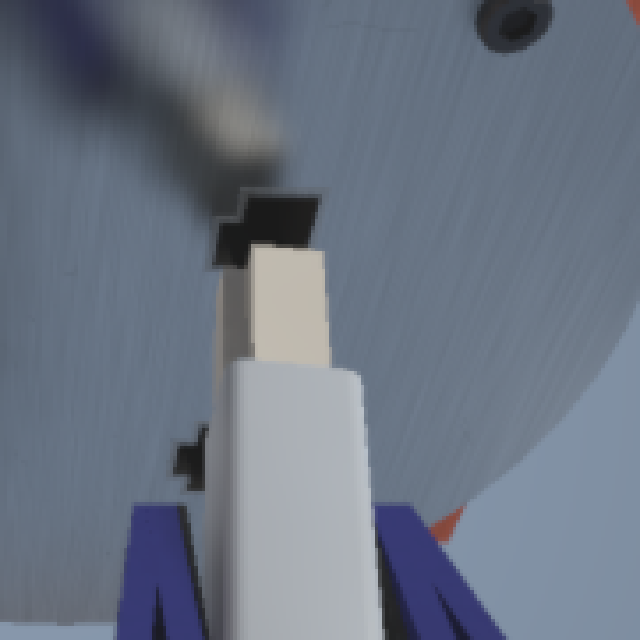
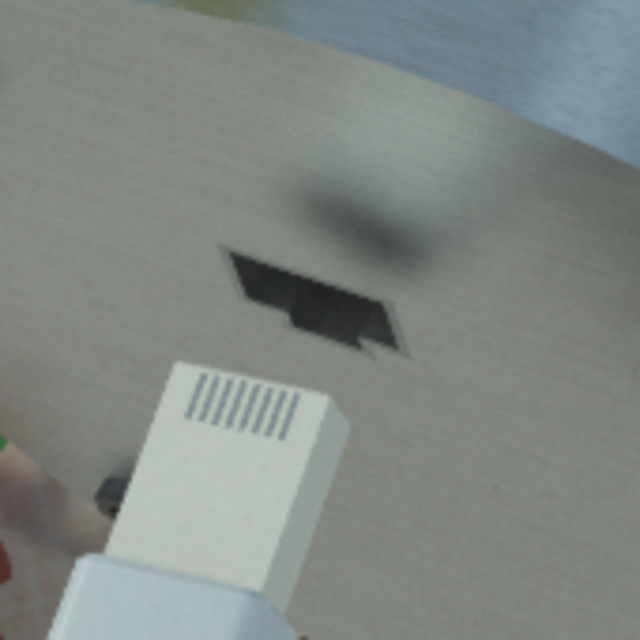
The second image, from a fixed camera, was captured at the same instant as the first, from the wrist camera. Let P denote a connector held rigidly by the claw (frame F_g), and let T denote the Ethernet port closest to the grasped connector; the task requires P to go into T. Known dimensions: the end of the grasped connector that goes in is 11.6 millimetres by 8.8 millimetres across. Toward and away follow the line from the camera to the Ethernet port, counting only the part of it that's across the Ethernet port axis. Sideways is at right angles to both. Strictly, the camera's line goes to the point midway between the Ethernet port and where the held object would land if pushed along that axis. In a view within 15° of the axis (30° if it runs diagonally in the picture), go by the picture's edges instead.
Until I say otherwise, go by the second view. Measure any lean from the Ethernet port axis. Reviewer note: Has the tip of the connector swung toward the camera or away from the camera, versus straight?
The tip has swung 5° toward the camera.

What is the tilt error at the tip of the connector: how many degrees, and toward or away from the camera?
5° toward the camera

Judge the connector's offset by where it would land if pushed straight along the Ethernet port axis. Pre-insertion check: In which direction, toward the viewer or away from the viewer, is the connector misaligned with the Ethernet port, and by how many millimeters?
Away from the viewer, 1 mm

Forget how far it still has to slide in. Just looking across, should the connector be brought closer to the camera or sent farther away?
closer

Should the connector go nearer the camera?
Yes

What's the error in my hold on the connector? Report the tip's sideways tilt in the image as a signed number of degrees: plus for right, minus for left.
-9°

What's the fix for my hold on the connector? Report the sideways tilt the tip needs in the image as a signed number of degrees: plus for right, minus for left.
9°
